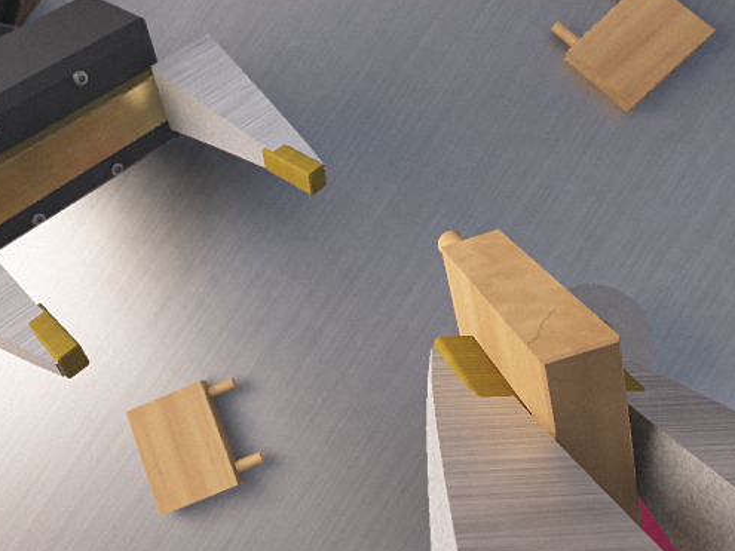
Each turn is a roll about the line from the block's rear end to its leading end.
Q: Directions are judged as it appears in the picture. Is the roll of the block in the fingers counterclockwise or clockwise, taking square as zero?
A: counterclockwise
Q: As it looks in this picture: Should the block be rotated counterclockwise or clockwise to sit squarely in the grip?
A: clockwise
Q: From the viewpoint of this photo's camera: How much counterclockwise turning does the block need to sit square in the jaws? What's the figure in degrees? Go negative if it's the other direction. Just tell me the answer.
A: -17
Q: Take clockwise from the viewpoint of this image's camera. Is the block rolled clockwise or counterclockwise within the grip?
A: counterclockwise
